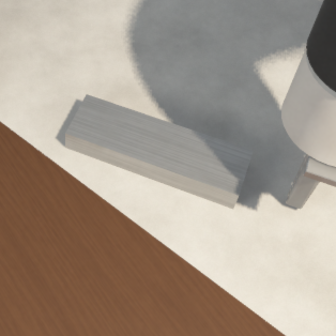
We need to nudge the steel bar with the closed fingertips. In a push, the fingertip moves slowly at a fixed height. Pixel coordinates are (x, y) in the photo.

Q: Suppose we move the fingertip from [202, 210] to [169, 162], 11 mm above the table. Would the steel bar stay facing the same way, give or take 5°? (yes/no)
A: no
